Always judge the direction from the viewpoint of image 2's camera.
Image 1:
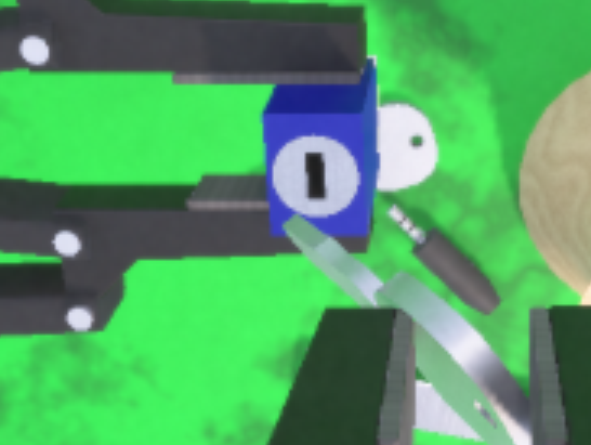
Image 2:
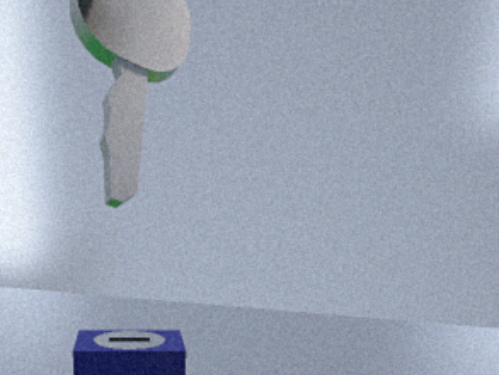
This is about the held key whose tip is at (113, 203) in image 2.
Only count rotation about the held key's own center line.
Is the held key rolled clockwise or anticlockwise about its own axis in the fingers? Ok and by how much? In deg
clockwise, 25 deg

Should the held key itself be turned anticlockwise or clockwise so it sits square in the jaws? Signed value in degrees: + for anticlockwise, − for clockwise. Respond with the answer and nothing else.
+25
